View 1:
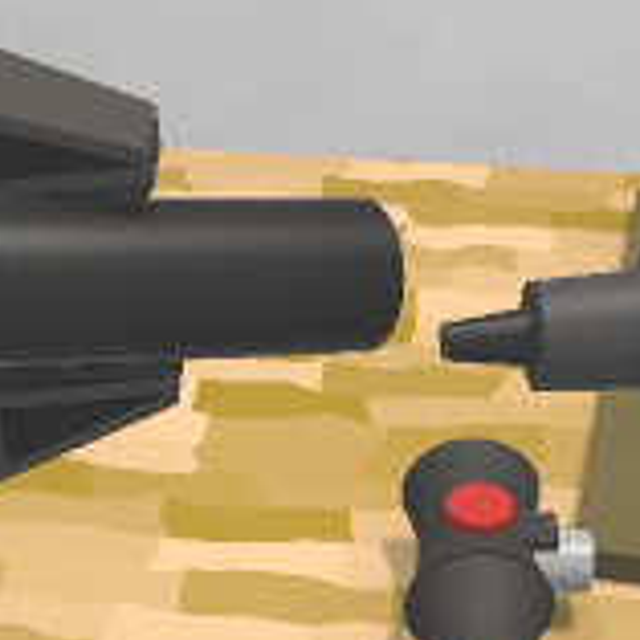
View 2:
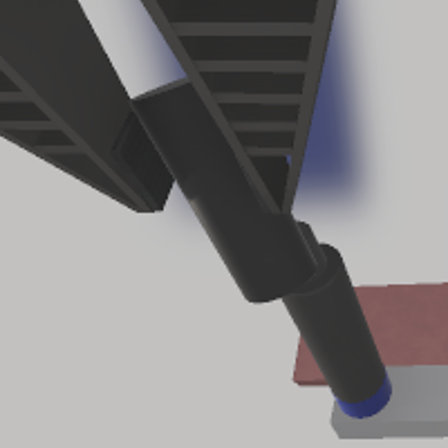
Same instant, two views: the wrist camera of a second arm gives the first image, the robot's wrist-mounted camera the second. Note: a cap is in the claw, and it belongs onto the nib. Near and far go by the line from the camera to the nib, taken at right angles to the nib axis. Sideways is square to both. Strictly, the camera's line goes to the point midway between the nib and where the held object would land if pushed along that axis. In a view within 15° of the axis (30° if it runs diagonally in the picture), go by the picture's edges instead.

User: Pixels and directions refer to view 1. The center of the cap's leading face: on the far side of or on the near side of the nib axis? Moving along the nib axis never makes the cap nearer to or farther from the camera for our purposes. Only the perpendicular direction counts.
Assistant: far side

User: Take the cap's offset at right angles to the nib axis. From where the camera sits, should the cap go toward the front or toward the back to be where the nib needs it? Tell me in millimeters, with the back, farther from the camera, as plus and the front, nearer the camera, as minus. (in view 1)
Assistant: -22.5 mm

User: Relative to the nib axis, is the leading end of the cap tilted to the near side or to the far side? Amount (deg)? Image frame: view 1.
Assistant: far side, 21 deg

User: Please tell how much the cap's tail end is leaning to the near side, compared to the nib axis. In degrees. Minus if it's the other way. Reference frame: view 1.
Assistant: +21

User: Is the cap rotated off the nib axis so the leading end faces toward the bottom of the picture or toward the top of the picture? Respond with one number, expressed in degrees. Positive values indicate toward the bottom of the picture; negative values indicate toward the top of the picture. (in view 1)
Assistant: +1
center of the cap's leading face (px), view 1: [366, 274]
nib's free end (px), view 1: [442, 342]
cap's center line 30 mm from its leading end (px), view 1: [67, 280]
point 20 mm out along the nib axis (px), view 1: [201, 355]
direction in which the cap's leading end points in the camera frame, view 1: [0.85, 0.04, 0.52]
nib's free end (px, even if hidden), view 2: [280, 211]
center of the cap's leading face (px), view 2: [281, 280]
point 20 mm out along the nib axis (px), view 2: [247, 138]
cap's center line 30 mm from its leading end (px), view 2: [203, 135]
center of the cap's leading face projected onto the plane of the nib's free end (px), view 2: [286, 289]
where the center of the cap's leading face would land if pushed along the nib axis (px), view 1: [394, 273]

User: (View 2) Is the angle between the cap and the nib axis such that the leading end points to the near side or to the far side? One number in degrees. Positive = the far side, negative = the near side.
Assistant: -21

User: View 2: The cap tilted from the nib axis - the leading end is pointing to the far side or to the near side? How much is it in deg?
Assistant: near side, 21 deg
